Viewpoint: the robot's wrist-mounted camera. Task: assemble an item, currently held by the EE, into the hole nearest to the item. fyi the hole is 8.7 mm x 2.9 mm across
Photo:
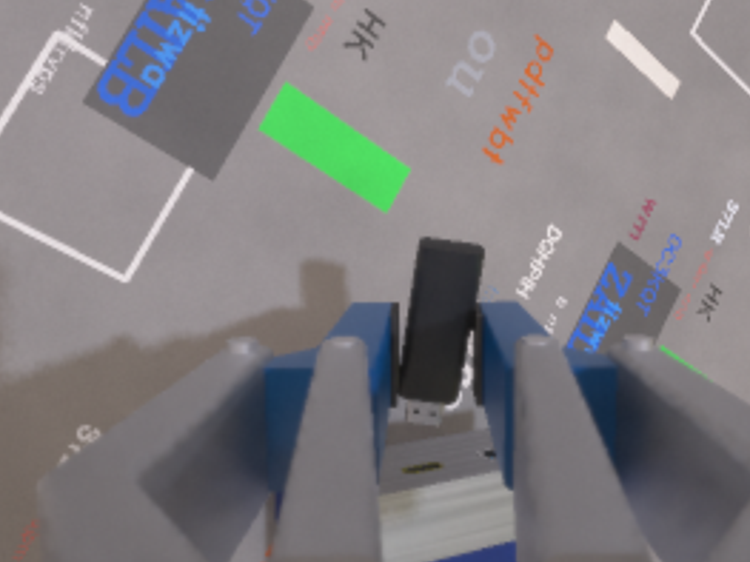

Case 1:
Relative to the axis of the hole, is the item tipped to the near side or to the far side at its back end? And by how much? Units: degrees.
Near side, 17°
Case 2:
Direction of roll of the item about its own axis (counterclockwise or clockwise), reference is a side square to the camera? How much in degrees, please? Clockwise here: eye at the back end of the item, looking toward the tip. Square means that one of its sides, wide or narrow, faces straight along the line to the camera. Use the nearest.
Unclear from this view: probably between 9° clockwise and 27° counterclockwise. I'd look again from closer, or from another side.
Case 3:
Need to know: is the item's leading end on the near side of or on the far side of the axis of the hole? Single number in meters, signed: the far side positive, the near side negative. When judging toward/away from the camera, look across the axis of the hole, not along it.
0.000
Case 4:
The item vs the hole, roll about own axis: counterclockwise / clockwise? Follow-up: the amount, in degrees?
Unclear from this view: probably between 51° clockwise and 15° clockwise. I'd look again from closer, or from another side.
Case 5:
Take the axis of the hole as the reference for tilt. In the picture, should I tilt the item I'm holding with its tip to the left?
No
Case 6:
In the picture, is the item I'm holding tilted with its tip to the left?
Yes
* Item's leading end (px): (422, 421)
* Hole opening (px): (422, 468)
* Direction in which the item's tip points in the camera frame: [-0.14, 0.89, 0.43]
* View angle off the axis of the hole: 69°
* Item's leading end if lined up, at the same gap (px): (422, 421)
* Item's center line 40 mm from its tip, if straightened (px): (421, 242)
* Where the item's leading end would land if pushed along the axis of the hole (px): (422, 468)
